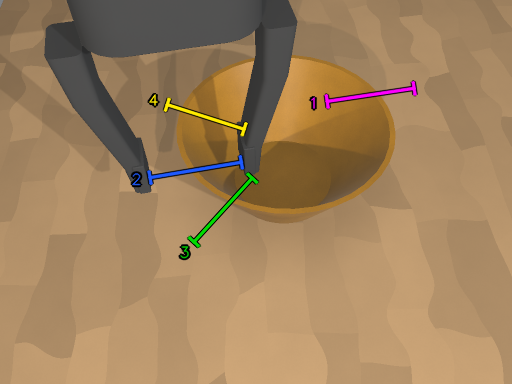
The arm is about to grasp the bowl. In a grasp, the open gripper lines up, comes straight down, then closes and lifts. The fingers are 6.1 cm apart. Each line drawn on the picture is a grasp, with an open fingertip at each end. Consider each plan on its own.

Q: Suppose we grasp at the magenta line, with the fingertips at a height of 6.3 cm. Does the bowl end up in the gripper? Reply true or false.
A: false

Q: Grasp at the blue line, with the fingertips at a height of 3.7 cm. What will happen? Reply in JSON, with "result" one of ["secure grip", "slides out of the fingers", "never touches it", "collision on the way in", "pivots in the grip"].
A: {"result": "pivots in the grip"}
